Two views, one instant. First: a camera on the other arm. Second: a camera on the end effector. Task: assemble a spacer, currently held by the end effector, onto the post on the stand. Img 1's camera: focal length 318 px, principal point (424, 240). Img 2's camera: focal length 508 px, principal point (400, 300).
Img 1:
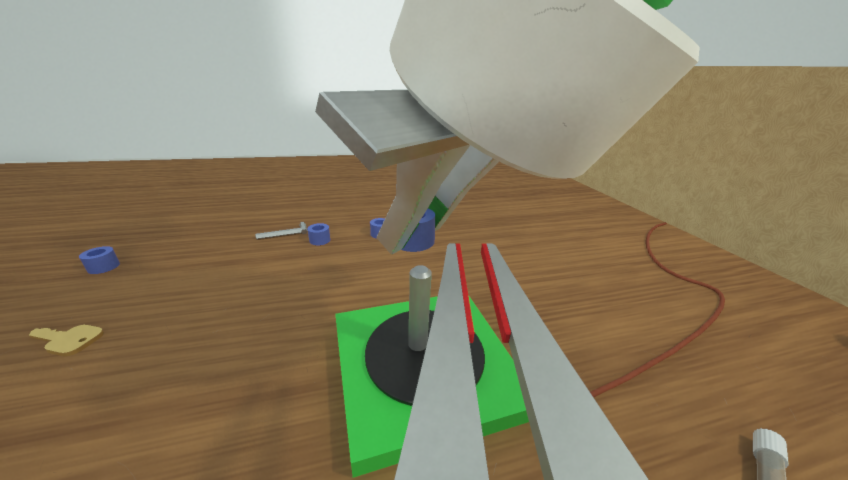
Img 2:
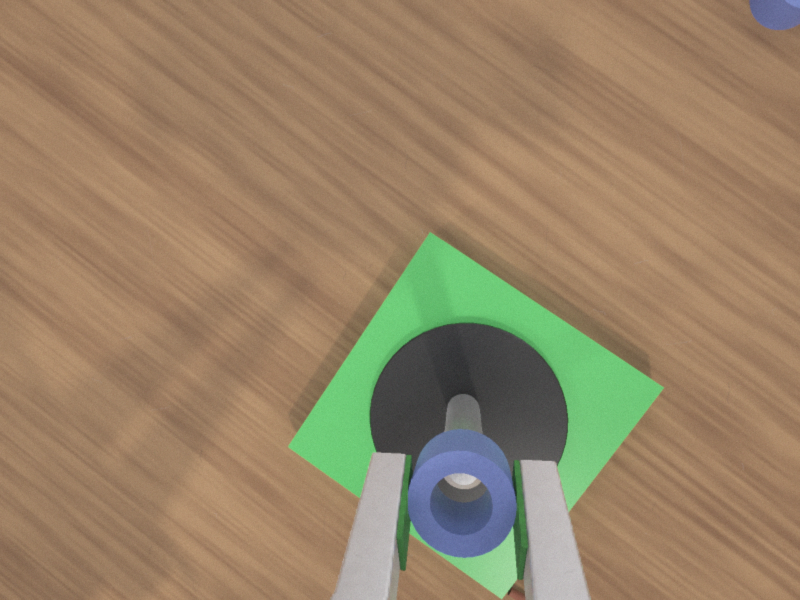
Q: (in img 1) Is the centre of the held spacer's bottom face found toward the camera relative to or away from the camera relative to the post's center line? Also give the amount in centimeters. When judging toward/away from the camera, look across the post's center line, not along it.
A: away, 0.3 cm
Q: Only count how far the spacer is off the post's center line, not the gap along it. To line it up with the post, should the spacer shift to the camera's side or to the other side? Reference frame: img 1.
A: the camera's side
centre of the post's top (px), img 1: (420, 269)
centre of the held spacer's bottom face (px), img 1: (414, 241)
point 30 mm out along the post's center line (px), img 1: (422, 218)
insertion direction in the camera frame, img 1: [-0.04, 0.88, 0.47]
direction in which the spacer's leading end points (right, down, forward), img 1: [0.00, 0.89, 0.46]
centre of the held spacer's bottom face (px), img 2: (462, 475)
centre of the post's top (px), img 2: (463, 470)
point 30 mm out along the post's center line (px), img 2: (463, 530)
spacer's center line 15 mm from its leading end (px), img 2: (461, 503)
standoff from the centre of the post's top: 1.5 cm
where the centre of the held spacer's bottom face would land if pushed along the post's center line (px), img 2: (462, 451)
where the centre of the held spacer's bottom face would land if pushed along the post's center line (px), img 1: (413, 266)
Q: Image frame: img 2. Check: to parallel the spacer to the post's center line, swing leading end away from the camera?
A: no
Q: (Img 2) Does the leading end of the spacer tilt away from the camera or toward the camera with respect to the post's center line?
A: away
